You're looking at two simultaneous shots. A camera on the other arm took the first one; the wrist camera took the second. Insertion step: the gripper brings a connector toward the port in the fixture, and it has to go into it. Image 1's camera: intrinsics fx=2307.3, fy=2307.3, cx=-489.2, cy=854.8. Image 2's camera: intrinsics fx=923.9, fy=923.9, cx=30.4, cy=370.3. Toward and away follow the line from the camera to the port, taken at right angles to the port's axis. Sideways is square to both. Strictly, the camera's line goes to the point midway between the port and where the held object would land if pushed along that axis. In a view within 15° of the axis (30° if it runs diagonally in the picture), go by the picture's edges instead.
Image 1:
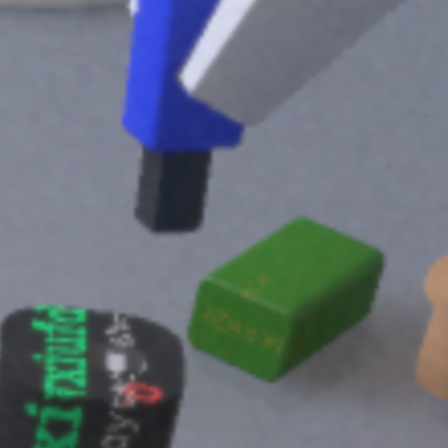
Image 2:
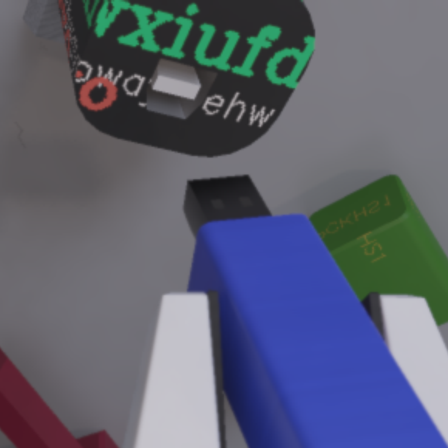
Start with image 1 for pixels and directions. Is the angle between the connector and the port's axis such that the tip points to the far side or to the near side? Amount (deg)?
4° to the near side

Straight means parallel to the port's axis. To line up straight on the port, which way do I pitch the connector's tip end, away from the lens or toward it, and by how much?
Away from the lens, 4°

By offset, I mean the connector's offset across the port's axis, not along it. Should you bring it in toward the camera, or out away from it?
In toward the camera

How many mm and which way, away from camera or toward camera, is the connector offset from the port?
3 mm away from the camera.

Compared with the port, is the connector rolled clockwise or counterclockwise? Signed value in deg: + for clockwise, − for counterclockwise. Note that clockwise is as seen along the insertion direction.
-17

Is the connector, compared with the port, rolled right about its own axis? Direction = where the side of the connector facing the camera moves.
yes

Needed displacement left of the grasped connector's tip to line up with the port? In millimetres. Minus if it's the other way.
3

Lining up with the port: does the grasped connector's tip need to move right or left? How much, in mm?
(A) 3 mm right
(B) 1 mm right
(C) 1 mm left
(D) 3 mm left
D

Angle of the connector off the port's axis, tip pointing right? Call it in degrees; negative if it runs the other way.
5

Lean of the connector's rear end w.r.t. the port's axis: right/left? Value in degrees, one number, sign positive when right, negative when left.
-5
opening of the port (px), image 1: (117, 357)
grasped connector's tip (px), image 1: (168, 225)
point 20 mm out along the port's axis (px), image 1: (146, 223)
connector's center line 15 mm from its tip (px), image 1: (183, 115)
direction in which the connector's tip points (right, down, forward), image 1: [0.02, 0.85, 0.53]
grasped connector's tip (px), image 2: (213, 200)
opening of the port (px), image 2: (177, 90)
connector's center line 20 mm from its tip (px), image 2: (266, 303)
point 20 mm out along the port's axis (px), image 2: (206, 180)
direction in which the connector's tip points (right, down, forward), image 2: [-0.17, -0.71, 0.68]
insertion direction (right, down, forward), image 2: [-0.07, -0.75, 0.65]
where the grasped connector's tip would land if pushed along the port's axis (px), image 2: (185, 115)
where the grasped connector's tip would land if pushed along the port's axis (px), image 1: (141, 352)
